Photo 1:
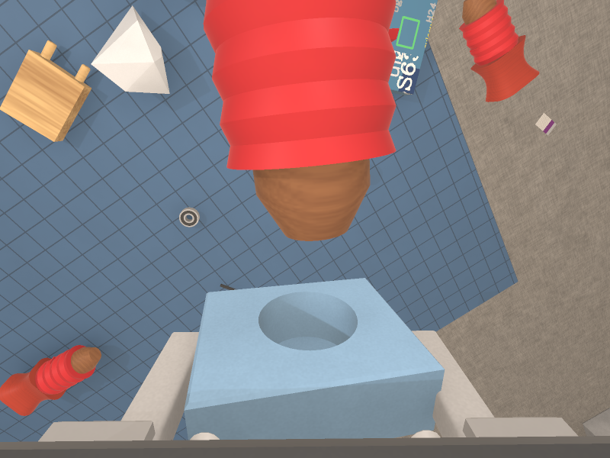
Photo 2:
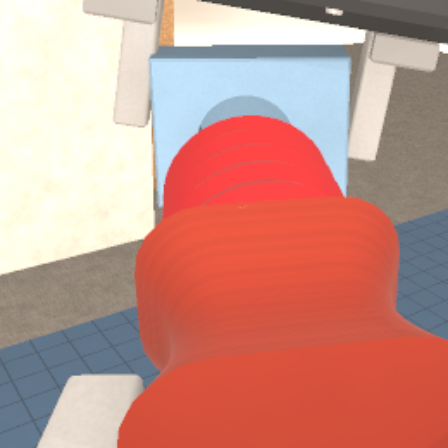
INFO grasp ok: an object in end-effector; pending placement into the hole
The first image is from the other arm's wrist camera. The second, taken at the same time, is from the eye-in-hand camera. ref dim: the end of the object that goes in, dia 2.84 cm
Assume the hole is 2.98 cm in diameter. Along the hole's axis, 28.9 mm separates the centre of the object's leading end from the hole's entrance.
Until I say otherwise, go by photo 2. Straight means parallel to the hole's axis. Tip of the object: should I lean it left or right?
Right.
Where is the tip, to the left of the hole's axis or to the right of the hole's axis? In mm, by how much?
1.2 mm left
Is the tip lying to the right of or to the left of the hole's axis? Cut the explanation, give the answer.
Left
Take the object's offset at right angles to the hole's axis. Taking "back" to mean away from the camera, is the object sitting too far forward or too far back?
too far forward
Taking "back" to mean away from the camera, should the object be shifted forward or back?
back
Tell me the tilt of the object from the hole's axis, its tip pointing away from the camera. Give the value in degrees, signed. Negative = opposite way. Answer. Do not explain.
-1
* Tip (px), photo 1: (316, 229)
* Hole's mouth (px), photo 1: (307, 316)
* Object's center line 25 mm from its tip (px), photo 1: (307, 130)
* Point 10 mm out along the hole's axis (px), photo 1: (308, 287)
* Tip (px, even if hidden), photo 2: (241, 165)
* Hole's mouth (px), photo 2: (246, 142)
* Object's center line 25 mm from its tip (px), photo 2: (251, 206)
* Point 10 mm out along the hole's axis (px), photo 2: (245, 153)
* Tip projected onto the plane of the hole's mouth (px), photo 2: (242, 130)
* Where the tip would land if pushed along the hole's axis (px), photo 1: (314, 323)
